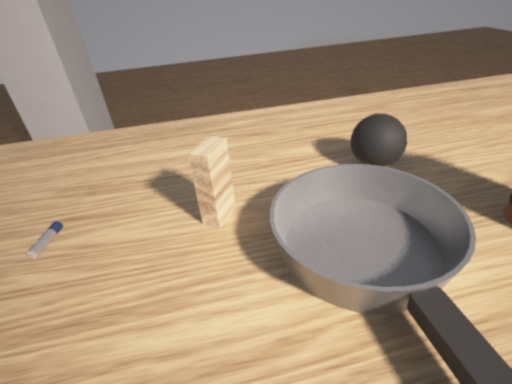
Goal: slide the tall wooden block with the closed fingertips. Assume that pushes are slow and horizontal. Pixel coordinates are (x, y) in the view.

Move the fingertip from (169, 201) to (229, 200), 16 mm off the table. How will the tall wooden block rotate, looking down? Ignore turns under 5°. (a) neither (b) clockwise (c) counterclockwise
b
